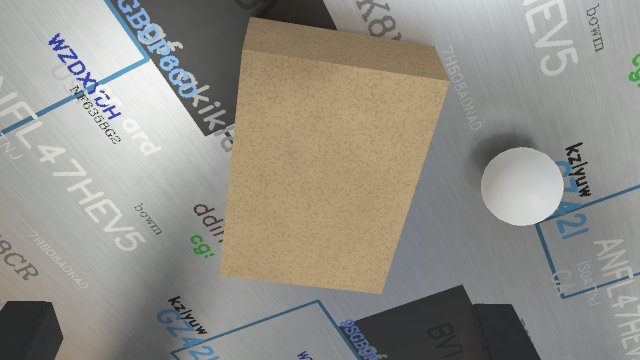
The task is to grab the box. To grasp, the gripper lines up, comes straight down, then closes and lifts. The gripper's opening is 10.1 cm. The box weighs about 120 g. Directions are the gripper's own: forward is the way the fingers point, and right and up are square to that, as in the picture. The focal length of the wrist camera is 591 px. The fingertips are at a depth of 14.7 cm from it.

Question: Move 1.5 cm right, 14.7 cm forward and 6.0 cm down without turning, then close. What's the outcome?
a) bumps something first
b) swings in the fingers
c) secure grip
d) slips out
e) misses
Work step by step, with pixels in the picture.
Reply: Open fingertips: (215, 180) and (413, 182)
Their height above the table: 2.5 cm
Way in: clear.
The fingers overlap it by 1.4 cm from their tips.
Width at the pads: 9.2 cm
Once gripped, the pads press on it about 10° from head-on.
Weight: about 120 g
Center of mass: (321, 167), 0.6 cm horizontally from the middle of where it's gripped
The pads can hold that.
Answer: c

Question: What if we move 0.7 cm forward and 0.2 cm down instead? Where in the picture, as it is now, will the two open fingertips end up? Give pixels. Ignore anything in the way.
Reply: (69, 305) and (457, 307)
